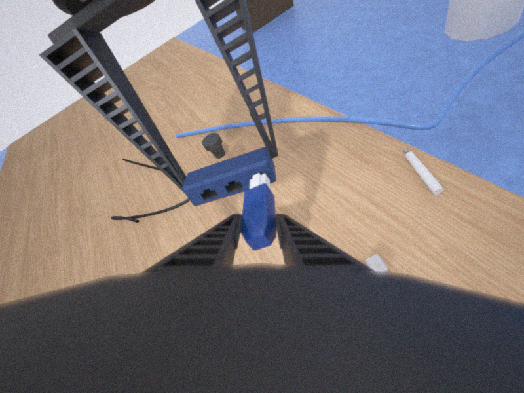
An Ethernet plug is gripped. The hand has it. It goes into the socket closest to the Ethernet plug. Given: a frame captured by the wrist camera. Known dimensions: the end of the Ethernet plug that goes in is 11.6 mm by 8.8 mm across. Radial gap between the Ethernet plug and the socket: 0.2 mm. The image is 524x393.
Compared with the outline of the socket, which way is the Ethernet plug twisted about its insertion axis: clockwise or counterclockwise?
It's twisted counterclockwise.
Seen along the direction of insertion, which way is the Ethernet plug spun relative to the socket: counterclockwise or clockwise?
It's spun counterclockwise.
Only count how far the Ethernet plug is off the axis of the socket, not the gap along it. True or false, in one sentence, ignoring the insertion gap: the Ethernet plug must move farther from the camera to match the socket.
True, it must move farther from the camera.
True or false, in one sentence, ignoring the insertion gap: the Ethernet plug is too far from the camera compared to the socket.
False, it is not too far from the camera.
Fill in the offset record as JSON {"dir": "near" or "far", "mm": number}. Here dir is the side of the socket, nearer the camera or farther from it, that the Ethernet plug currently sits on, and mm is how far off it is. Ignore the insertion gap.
{"dir": "near", "mm": 2}
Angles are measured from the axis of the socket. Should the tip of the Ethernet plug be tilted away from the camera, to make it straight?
Yes
